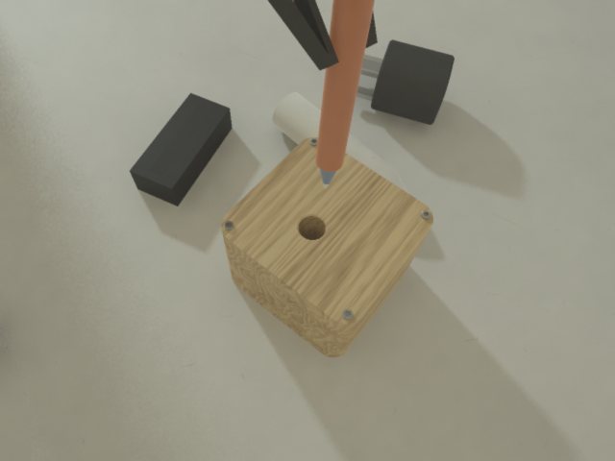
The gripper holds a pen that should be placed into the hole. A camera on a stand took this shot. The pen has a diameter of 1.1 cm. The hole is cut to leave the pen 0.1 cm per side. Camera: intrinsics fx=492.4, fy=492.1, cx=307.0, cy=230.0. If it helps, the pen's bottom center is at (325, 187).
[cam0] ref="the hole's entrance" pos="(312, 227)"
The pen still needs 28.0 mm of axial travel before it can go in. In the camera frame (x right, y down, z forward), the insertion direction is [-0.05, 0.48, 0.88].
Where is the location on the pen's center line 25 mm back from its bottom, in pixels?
(330, 151)

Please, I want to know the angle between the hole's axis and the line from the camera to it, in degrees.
29

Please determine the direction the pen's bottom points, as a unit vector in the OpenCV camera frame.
[-0.05, 0.48, 0.88]

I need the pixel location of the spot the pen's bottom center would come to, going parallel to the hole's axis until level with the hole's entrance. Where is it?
(320, 220)

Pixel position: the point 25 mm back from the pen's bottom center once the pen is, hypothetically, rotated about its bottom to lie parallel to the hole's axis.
(330, 151)

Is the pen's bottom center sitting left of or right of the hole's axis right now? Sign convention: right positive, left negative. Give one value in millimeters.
3.5

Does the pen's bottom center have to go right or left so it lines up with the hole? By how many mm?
3.5 mm left

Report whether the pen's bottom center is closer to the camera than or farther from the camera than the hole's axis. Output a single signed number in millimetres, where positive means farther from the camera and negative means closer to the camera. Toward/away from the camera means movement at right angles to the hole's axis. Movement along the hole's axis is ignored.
4.4

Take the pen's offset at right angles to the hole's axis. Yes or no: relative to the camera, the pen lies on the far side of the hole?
Yes

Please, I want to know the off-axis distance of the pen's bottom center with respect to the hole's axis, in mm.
5.6
